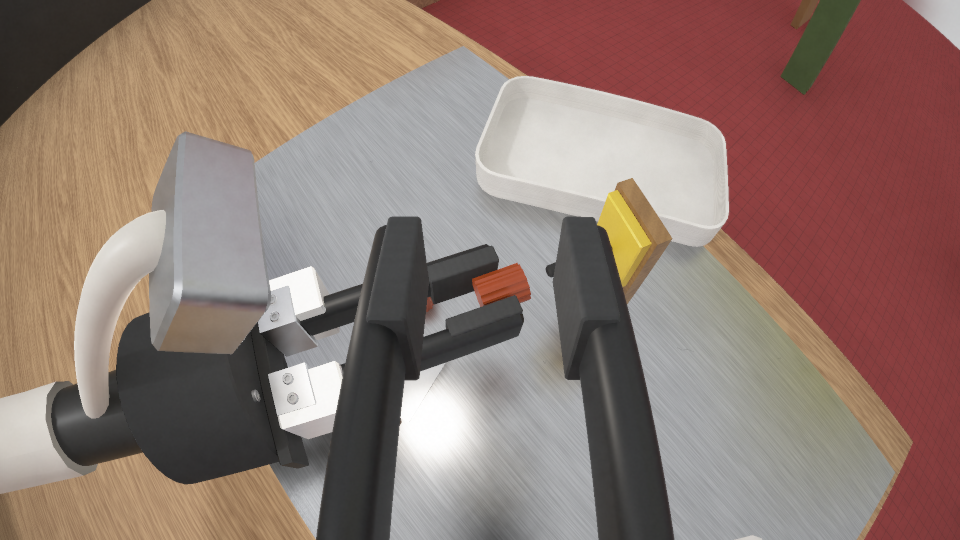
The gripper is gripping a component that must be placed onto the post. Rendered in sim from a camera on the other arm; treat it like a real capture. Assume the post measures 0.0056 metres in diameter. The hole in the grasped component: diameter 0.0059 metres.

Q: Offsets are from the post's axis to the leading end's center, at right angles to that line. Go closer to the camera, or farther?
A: Closer.
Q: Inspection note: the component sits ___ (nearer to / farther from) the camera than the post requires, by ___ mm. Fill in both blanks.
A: Farther from, 4.3 mm
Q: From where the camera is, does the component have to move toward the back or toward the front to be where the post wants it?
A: front
